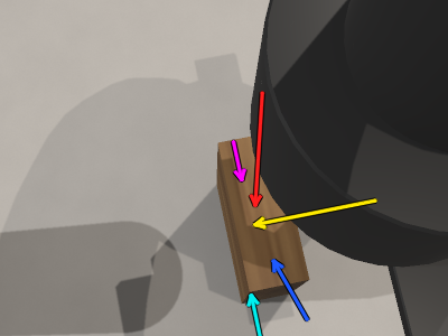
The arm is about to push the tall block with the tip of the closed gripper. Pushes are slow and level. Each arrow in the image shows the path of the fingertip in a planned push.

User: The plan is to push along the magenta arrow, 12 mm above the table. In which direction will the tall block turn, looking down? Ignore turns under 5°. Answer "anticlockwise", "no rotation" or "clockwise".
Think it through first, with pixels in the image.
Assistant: The push goes from (233, 141) to (241, 179).
In the image, it goes mostly down.
The center of mass is at (257, 225). Projected to the push's height, it's at (253, 234).
The push's line passes through the center of mass.
Pushing down, through the center of mass, slides it with almost no turn.
Answer: no rotation
